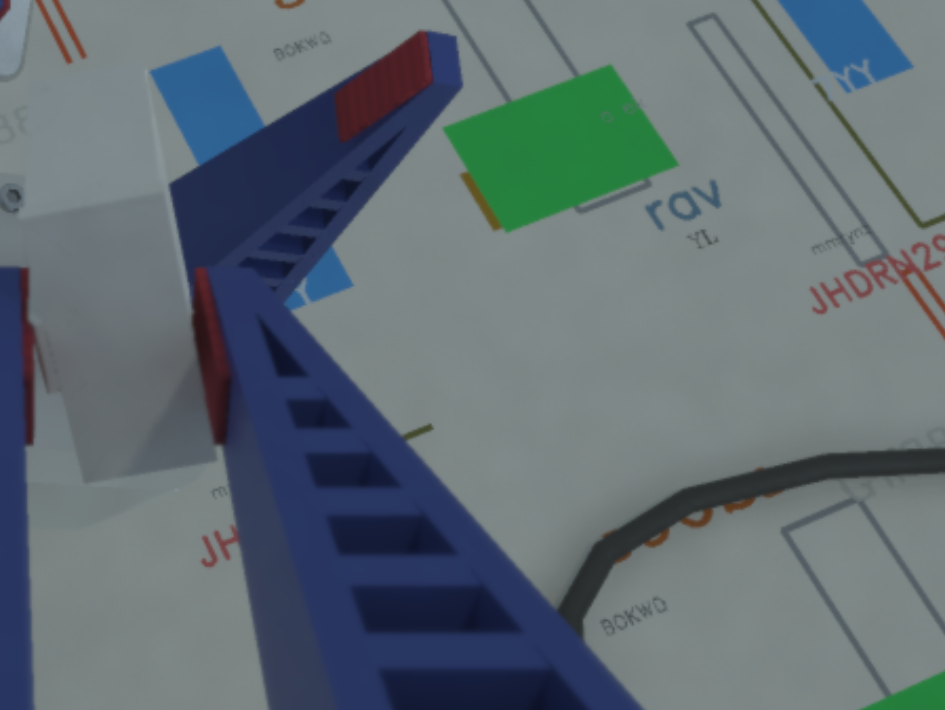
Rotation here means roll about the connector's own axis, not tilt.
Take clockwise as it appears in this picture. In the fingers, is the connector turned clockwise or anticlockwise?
Anticlockwise
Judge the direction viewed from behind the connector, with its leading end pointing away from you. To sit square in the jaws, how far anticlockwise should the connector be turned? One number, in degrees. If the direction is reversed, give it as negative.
-13
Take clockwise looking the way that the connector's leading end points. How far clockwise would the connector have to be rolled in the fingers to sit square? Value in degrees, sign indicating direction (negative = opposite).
+13
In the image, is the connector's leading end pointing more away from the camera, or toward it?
Away
